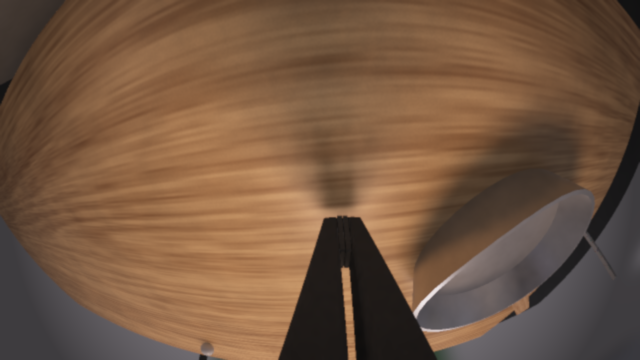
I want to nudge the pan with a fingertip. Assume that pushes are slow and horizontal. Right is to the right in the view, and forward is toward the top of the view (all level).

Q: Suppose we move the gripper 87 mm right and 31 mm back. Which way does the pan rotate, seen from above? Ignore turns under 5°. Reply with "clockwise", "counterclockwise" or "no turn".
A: no turn
